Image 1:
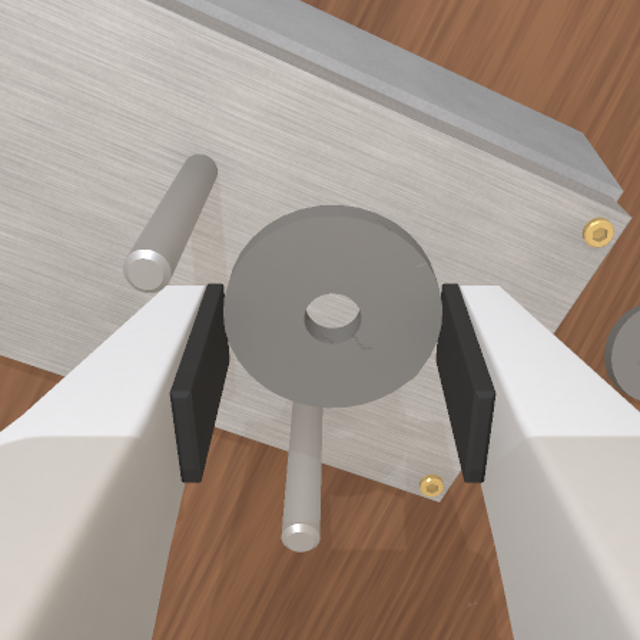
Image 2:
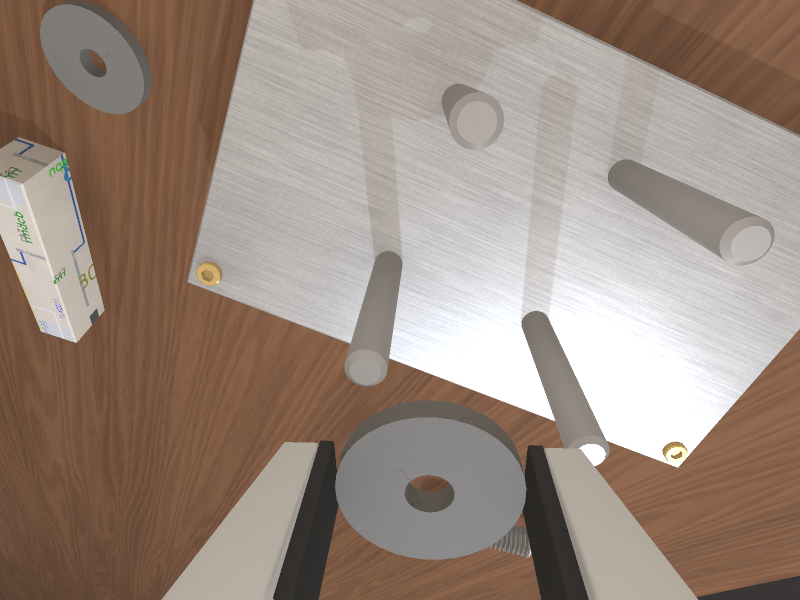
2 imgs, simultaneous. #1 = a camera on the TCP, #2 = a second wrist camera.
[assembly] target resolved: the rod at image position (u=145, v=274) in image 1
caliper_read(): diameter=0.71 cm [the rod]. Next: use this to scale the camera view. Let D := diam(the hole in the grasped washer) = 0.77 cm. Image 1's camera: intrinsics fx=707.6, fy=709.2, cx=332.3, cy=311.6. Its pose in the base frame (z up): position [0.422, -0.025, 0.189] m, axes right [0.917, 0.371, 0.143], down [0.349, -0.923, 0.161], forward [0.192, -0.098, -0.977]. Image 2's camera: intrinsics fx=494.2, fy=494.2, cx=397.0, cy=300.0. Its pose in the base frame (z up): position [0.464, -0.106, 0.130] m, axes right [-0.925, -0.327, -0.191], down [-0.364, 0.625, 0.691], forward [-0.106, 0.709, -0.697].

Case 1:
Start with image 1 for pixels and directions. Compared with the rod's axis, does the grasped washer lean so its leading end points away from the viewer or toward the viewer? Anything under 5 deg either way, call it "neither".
neither
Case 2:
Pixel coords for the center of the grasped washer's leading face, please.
(332, 304)
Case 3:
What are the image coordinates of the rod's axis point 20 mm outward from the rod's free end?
(107, 346)
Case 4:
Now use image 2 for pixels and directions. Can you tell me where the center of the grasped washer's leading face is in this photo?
(429, 473)
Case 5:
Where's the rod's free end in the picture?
(589, 455)
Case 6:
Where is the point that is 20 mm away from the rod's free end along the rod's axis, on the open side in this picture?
(633, 560)
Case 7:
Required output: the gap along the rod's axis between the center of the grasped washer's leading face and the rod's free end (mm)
7 mm
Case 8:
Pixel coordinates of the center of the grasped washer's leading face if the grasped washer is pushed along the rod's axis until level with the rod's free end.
(429, 445)
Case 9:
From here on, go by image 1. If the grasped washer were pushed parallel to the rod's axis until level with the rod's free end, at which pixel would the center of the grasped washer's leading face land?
(332, 282)
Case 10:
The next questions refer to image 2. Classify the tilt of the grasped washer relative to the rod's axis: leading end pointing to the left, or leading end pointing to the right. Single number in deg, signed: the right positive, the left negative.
0
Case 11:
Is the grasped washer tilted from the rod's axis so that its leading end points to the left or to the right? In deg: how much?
0 deg
